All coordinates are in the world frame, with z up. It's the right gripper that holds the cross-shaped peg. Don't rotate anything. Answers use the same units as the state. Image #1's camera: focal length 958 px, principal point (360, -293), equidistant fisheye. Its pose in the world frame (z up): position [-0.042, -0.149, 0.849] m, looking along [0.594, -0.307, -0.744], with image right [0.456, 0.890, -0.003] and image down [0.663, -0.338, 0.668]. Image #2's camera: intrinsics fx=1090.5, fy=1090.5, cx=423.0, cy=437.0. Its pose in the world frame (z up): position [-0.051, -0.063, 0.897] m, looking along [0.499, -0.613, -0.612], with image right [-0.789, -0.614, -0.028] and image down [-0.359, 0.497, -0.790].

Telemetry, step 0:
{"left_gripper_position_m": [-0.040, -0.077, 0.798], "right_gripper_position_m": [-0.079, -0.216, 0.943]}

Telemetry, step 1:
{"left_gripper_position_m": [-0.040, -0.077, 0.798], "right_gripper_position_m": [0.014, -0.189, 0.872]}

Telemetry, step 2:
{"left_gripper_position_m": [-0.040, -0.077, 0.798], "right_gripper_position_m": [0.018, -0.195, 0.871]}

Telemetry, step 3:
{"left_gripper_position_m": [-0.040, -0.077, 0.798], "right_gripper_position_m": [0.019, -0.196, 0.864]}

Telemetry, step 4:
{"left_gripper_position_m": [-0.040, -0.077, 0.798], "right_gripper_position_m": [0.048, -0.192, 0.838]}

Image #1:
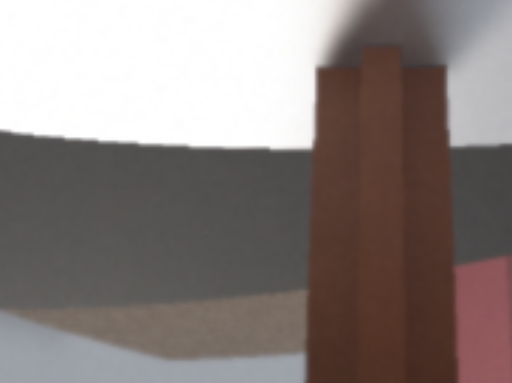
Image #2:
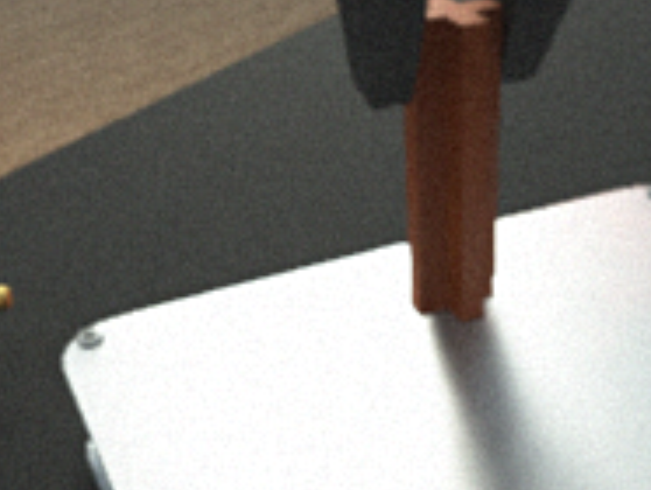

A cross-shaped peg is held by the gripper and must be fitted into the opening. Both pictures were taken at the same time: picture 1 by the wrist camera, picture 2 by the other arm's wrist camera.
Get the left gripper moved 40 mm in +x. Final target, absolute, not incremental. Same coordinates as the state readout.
[0.000, -0.077, 0.798]
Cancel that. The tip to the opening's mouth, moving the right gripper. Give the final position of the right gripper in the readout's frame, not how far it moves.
[0.048, -0.192, 0.838]
